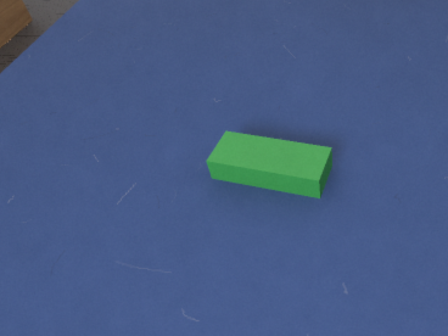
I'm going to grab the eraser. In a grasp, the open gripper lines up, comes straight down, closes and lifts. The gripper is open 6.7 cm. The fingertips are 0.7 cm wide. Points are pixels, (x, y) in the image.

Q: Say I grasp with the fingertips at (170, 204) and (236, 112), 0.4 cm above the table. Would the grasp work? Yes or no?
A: No
